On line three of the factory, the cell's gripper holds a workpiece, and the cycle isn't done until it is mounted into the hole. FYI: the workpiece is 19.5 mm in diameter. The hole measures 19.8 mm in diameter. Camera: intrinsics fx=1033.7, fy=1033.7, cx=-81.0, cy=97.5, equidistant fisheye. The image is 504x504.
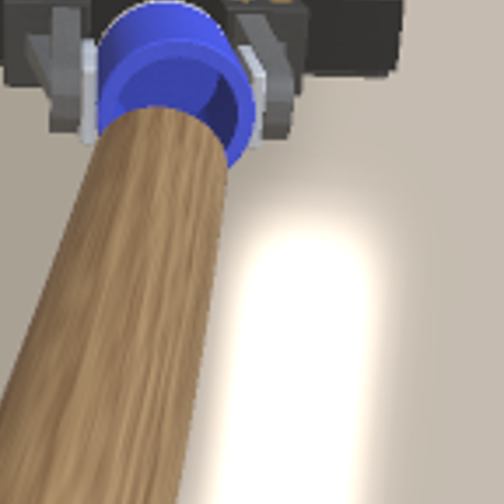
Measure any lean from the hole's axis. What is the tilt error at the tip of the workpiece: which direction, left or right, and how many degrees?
Right, 12°
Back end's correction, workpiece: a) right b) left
a
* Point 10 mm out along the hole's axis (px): [182, 140]
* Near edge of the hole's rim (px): [163, 58]
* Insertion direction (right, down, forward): [0.14, -0.32, 0.94]
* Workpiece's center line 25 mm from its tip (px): [134, 272]
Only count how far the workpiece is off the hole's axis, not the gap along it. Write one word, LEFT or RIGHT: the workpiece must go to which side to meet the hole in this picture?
RIGHT
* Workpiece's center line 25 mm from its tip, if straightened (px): [174, 249]
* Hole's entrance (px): [176, 117]
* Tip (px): [159, 168]
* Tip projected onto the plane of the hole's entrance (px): [151, 124]
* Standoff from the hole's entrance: 17.8 mm
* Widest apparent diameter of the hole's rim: 125 px
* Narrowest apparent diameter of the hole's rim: 117 px
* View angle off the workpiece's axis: 31°
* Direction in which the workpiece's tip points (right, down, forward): [0.32, -0.45, 0.84]
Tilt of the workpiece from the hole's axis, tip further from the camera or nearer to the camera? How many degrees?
5° nearer
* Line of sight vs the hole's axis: 21°
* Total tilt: 13°
